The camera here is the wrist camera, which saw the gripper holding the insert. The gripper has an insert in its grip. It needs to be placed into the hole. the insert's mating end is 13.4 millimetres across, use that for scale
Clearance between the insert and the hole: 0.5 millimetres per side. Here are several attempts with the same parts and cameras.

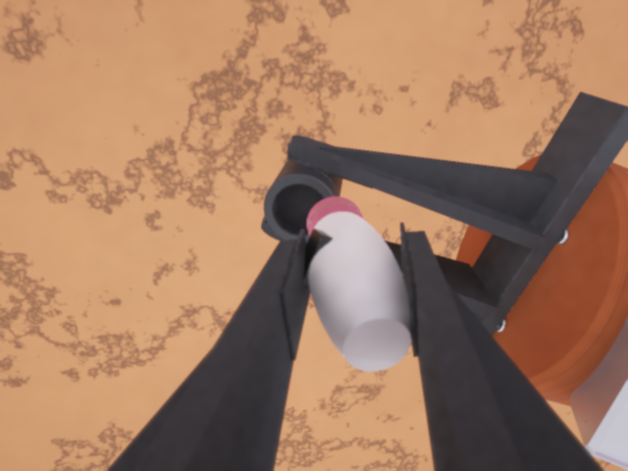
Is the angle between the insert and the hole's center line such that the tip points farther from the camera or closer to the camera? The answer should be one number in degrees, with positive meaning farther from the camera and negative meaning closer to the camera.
-1
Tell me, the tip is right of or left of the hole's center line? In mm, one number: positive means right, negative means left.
9.1
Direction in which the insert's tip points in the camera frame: [-0.13, -0.48, 0.87]
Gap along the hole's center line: 10.7 mm

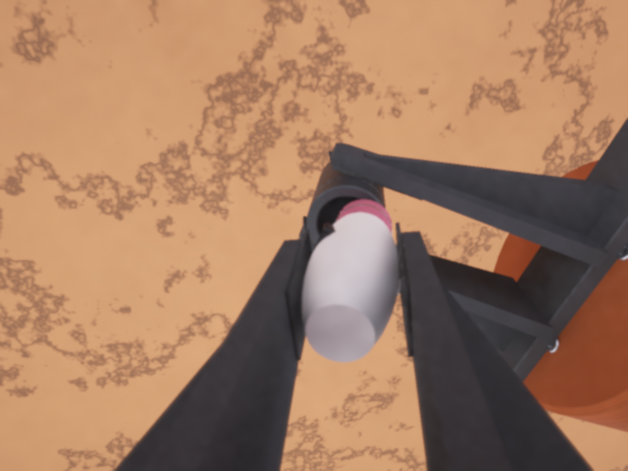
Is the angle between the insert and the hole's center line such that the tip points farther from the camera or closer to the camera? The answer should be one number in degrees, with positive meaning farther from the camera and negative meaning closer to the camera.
-1
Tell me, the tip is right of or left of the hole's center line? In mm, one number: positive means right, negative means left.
4.5
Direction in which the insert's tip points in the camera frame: [0.18, -0.41, 0.89]
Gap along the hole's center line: 1.2 mm

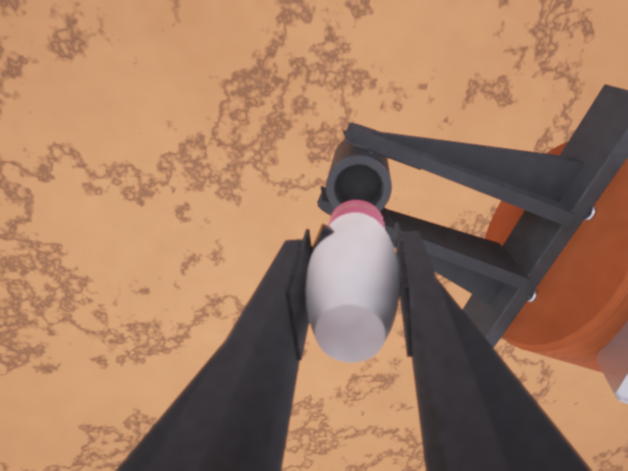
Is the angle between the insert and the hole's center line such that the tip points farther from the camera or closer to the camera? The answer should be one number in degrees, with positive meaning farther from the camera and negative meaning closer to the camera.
0
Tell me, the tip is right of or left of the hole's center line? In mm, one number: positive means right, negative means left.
0.0
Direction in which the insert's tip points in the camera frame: [0.10, -0.41, 0.91]
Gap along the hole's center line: 29.1 mm

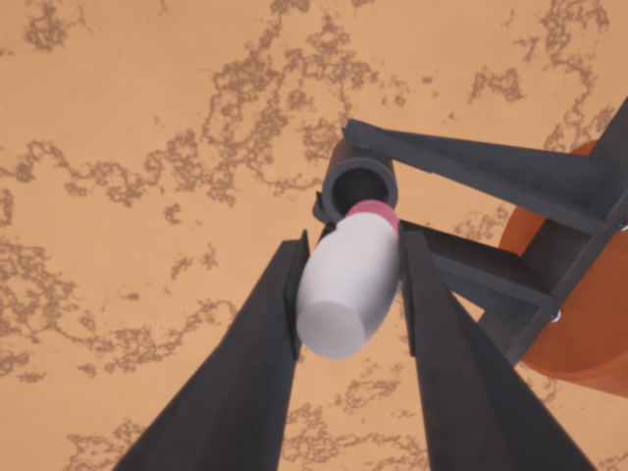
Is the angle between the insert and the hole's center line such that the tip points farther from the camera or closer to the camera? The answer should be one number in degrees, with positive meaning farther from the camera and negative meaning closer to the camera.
1
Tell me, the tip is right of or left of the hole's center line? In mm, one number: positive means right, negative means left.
3.4
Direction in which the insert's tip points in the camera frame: [0.25, -0.40, 0.88]
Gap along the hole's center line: 10.0 mm

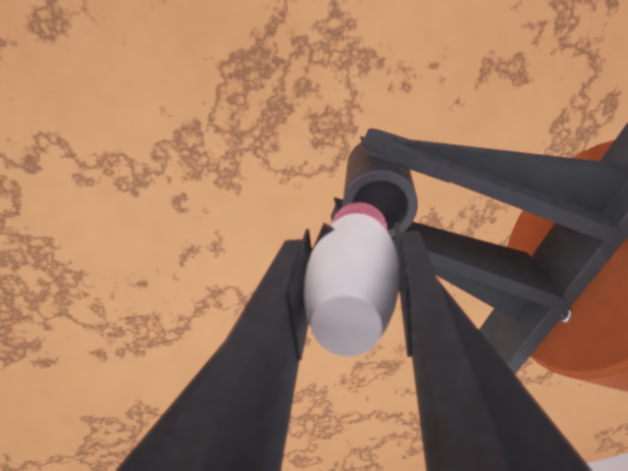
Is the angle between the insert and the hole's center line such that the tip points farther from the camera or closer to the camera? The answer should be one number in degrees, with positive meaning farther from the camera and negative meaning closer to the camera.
7
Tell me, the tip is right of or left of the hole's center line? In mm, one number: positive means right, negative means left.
-5.4
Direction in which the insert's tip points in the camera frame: [0.12, -0.36, 0.92]
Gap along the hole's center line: 11.8 mm

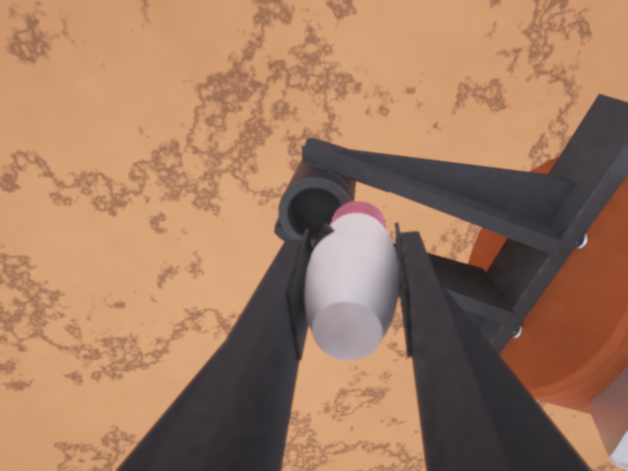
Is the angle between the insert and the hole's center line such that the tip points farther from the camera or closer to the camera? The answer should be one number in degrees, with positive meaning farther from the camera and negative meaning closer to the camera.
1
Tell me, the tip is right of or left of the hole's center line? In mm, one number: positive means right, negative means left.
11.3
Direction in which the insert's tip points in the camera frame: [0.12, -0.39, 0.91]
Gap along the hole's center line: 8.0 mm
